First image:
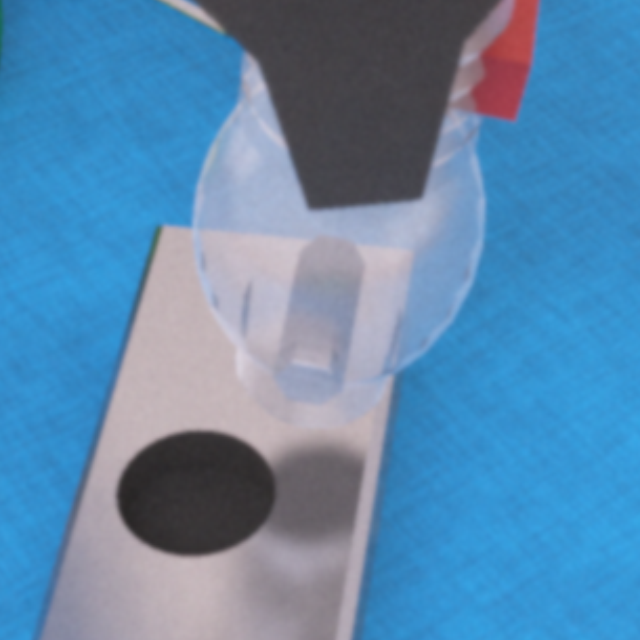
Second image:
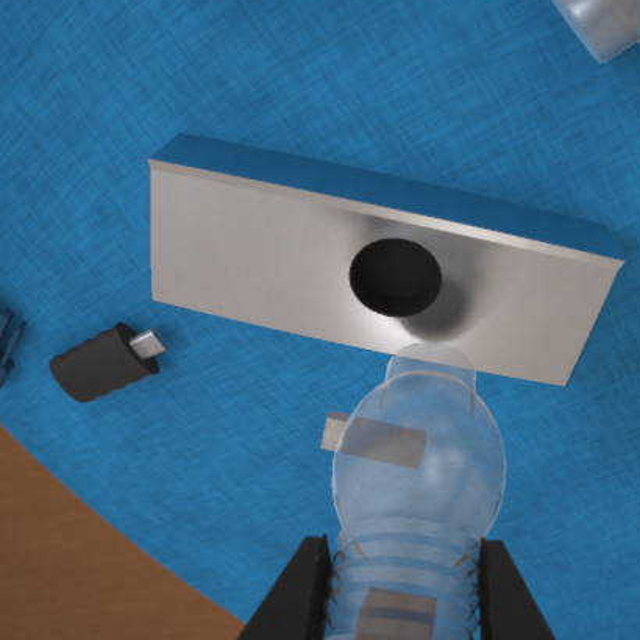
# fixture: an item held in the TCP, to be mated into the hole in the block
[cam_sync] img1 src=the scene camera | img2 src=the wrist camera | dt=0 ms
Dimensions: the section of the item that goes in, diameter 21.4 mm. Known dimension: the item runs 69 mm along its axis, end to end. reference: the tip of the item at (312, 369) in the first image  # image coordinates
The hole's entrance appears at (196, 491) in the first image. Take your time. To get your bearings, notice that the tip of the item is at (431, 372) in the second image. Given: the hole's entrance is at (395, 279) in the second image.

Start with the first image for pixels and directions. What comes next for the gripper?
Swing the item's rear end 7 deg left and 4 deg away from the camera, pivoting on its tip. Move the item 17.5 mm left and 9.3 mm towards the camera. Then slide it straight in.
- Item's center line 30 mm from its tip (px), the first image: (339, 218)
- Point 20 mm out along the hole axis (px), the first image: (185, 399)
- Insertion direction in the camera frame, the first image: [0.00, 0.60, 0.80]
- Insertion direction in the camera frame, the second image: [0.05, -0.49, 0.87]
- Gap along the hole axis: 14.0 mm
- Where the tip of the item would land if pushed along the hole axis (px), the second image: (433, 337)
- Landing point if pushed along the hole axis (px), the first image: (313, 433)
